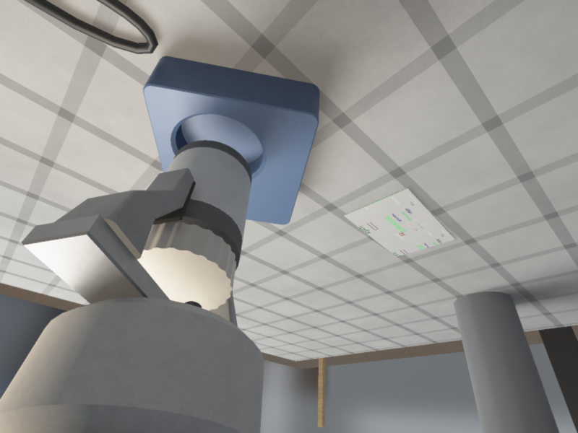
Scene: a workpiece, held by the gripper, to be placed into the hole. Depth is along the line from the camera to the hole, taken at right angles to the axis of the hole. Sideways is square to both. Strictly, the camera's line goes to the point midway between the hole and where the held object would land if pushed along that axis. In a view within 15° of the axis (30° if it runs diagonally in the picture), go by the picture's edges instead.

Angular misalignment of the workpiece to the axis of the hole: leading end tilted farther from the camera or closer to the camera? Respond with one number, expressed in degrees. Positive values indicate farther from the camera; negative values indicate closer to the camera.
14
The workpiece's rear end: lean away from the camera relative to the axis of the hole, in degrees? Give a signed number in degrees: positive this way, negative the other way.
-14
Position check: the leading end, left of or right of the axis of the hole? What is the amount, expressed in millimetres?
Left, 0.2 mm
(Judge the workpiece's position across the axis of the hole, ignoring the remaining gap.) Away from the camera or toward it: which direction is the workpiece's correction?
Toward the camera.
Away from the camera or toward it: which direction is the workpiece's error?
Away from the camera.
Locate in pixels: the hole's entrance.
[219, 153]
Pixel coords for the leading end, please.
[213, 173]
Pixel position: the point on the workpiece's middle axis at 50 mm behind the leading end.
[190, 242]
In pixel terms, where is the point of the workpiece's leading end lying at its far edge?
[205, 199]
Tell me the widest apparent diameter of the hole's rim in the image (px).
91 px
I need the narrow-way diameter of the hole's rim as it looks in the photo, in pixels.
61 px
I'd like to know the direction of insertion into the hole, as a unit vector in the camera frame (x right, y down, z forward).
[0.07, -0.82, 0.57]
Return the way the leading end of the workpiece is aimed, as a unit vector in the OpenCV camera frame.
[0.00, -0.66, 0.75]
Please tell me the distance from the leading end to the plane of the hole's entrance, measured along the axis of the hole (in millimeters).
13.3 mm
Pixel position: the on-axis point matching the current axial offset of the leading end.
[214, 171]
